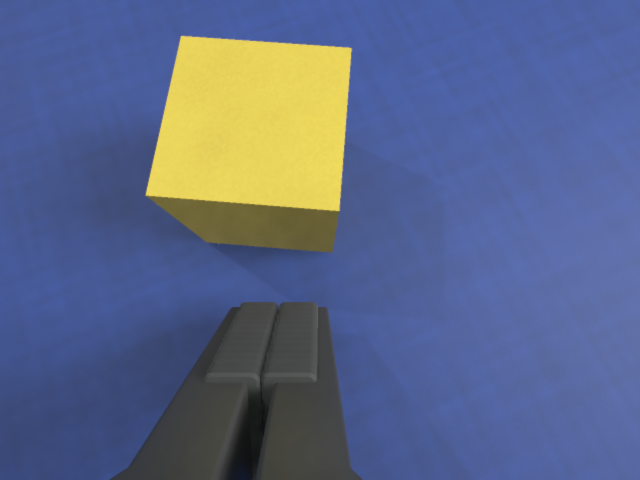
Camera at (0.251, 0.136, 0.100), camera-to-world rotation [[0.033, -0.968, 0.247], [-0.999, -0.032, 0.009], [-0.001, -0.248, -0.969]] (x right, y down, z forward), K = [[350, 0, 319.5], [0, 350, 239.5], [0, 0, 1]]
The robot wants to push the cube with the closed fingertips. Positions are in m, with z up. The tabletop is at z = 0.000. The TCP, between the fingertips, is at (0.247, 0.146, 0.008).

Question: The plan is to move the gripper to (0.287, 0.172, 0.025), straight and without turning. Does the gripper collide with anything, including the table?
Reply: Yes.

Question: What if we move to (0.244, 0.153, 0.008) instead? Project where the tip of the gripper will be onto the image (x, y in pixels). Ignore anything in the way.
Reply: (250, 353)

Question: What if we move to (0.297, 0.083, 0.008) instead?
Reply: (511, 166)

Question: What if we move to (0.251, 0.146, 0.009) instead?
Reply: (281, 328)

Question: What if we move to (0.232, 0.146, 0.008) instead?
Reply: (276, 406)
